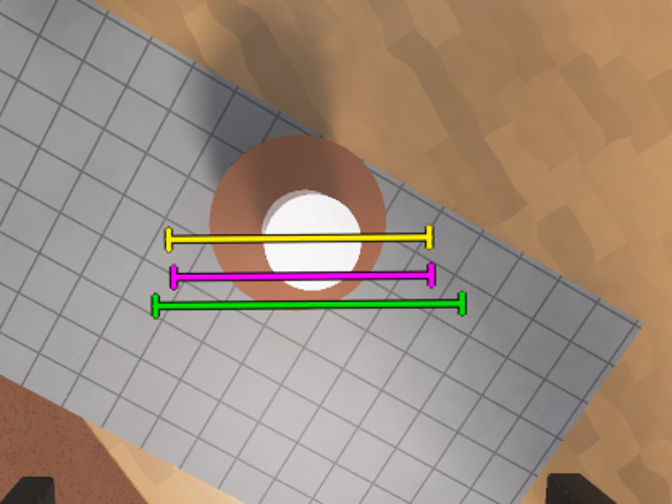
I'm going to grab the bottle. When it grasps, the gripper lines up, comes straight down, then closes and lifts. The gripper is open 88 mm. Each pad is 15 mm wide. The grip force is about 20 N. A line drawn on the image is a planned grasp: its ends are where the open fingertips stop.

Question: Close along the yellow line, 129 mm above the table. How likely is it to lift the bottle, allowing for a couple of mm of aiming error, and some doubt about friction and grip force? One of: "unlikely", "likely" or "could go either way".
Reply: likely
